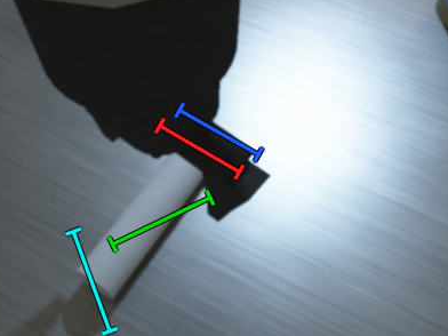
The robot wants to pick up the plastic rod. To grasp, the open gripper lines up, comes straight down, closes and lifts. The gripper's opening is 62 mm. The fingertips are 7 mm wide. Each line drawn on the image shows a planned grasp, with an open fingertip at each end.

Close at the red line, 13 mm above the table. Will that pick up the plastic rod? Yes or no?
Yes
